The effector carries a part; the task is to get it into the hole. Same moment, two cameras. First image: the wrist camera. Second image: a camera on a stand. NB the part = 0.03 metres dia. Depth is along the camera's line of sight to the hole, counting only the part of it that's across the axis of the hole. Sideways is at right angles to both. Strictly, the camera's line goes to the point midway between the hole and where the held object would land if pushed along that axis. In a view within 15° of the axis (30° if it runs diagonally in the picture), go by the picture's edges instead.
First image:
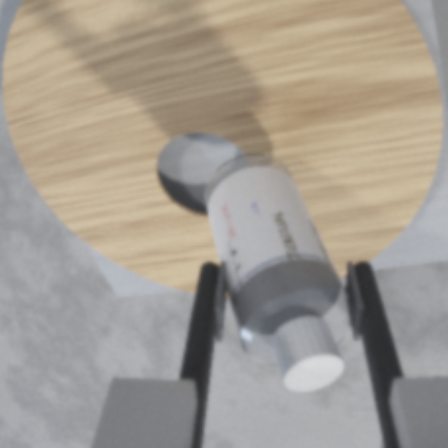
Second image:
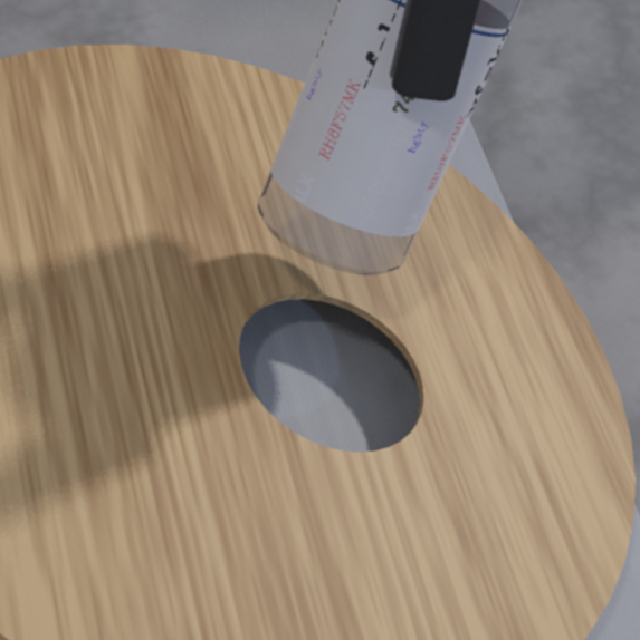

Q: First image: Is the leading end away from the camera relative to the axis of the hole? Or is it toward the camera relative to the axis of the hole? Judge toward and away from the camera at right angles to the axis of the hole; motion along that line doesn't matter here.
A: toward
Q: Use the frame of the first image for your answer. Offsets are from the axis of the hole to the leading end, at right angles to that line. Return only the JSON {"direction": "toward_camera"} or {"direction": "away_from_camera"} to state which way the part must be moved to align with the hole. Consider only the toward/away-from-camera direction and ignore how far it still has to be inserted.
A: {"direction": "away_from_camera"}
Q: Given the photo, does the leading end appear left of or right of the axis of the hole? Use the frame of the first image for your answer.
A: right
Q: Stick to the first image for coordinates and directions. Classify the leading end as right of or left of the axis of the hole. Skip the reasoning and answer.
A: right
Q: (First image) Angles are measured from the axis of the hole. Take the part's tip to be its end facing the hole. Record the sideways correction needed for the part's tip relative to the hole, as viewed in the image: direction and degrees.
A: Right, 20°
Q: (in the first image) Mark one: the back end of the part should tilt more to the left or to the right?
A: left
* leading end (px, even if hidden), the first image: [248, 188]
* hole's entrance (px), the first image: [204, 177]
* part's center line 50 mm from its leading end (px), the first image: [287, 298]
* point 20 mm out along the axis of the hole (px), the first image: [191, 210]
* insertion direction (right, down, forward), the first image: [0.13, -0.63, 0.77]
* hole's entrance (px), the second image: [332, 369]
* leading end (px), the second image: [327, 240]
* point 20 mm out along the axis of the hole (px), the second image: [374, 303]
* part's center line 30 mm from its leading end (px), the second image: [388, 97]
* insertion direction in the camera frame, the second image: [-0.34, 0.61, 0.71]
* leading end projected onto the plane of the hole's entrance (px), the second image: [299, 288]
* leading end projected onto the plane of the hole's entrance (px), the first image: [254, 164]
